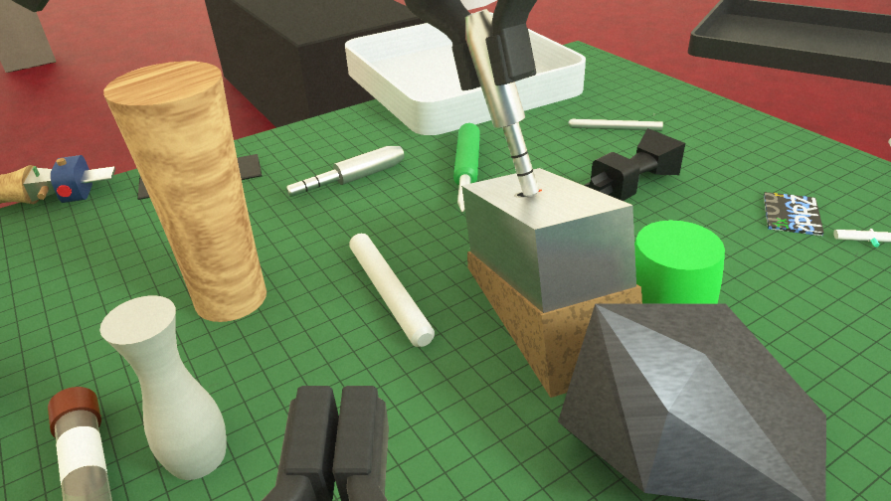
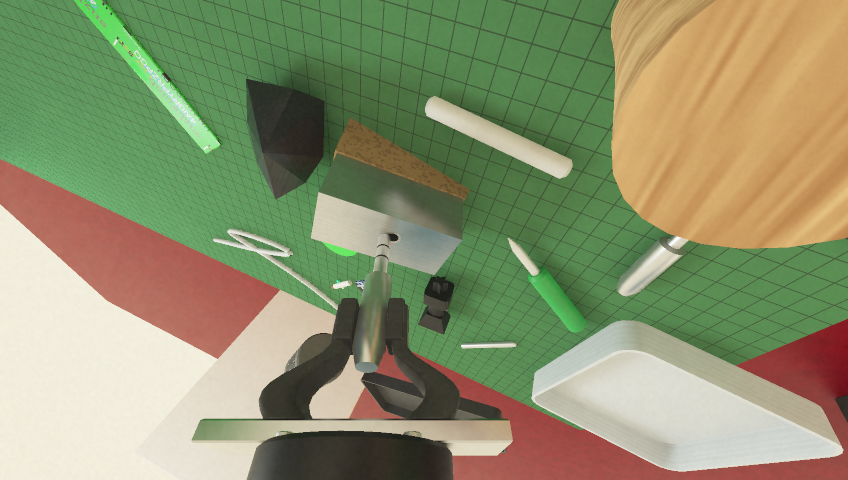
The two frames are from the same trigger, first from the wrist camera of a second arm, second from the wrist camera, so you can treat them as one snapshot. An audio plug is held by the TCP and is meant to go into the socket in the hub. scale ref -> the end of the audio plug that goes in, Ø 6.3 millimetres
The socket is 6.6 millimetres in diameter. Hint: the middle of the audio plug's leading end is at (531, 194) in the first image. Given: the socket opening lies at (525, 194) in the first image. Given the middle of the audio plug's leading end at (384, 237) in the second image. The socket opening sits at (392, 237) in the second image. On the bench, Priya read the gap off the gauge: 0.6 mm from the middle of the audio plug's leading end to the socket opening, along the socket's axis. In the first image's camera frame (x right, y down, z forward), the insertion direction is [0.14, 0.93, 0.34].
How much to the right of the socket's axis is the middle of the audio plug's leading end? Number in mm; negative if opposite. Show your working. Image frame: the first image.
Tip at (531, 194), socket at (525, 194)
Gap along the axis ≈ 0.6 mm
Pushed straight in, it lands at (531, 195)
Its miss has a component of 6.4 px right
Scale that way ≈ 2.57 px/mm
Offset = 6.4 / 2.57 = 2.5 mm
Answer: 2.5

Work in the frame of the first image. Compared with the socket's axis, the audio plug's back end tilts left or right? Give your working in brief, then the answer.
Tip at (531, 194)
50 mm back along its center line: (493, 69)
If it were straight, that would be at (518, 62)
The difference has a component of 25.8 px left
At about 2.78 px/mm, that's 25.8 / 2.78 = 9.3 mm
Its back end leans asin(9.3 / 50) = 11° that way, so its tip points right
Answer: left

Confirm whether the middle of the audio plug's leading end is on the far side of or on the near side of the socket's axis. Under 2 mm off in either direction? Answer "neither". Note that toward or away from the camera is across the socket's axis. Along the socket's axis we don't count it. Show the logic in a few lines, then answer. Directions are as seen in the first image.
The first image: tip at (531, 194), socket at (525, 194)
The second image: tip at (384, 237), socket at (392, 237)
Let g be the gap along the axis, d the offset away from the first image's camera, and s the offset to the right in the first image
s ≈ 2.5 mm
In the first image it looks -0.3 mm out along the axis: 0.96 g + 0.28 d = -0.3
In the second image it looks -3.9 mm across the axis (right is positive): 0.84 d - 0.54 s = -3.9
Solving: g = 0.6 mm, d = -3.0 mm
Answer: near side

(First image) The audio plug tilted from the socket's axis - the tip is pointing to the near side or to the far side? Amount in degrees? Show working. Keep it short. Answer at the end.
If it were straight, the audio plug would be seen about 74° from end-on
It's seen about 71° from end-on
Its back end leans 74 - 71 = 3° to the near side, so its tip points to the far side
Answer: far side, 3 deg
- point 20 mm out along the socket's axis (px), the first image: (520, 144)
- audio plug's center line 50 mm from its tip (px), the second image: (373, 318)
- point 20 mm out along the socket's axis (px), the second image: (385, 268)
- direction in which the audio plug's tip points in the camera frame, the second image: [0.00, -0.64, 0.76]
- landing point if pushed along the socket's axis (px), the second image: (385, 236)
